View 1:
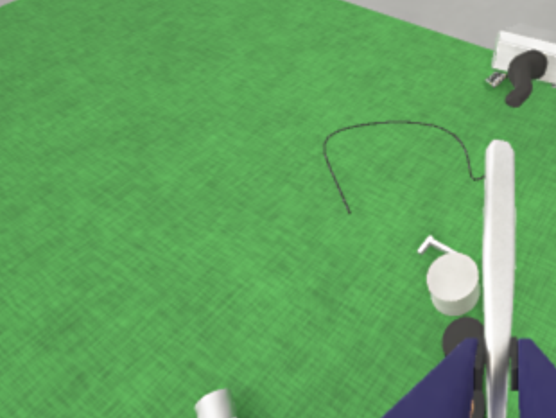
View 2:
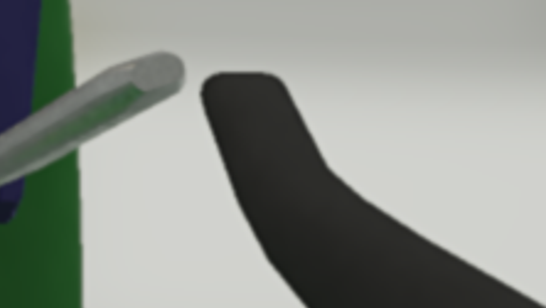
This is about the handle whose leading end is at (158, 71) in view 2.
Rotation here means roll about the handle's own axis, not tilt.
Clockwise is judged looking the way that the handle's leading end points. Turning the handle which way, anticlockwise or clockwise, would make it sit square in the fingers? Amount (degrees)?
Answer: Anticlockwise, 21.1 degrees
